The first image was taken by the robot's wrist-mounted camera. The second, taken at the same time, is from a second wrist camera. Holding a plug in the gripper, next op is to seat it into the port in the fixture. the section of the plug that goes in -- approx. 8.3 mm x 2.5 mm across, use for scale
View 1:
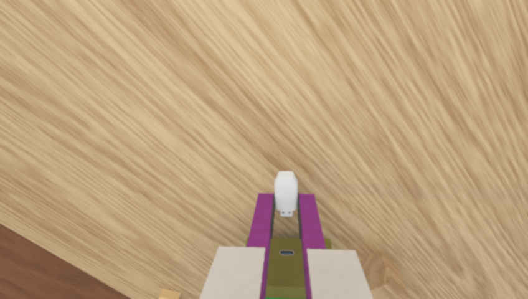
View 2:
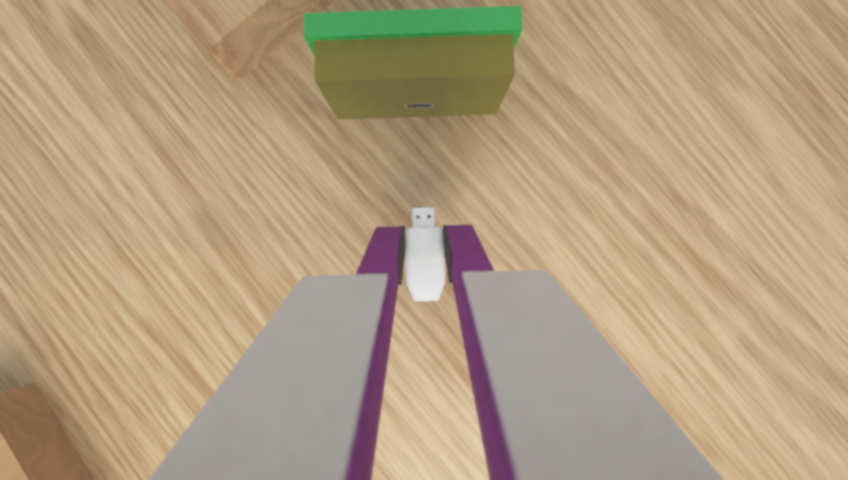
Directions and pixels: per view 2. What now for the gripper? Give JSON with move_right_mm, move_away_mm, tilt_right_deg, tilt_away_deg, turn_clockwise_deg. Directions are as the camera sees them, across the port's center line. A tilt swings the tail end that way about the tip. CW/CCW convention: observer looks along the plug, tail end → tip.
{"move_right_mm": -0.1, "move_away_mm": 0.1, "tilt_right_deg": 0, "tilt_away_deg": 0, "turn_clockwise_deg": 0}

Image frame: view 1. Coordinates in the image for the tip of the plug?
(286, 215)

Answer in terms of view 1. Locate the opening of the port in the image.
(286, 252)

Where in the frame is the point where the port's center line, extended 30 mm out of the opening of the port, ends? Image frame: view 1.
(286, 220)

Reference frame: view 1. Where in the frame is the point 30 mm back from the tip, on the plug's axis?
(285, 175)

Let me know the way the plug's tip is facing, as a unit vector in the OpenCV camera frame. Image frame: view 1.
[0.05, 0.84, 0.54]

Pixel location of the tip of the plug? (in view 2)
(423, 207)

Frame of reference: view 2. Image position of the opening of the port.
(419, 105)

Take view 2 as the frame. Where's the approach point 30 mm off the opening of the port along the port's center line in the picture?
(422, 193)

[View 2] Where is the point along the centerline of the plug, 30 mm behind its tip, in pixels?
(426, 296)

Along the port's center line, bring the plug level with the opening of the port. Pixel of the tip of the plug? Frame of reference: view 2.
(419, 105)

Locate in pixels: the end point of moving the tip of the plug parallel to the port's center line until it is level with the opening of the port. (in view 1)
(286, 252)
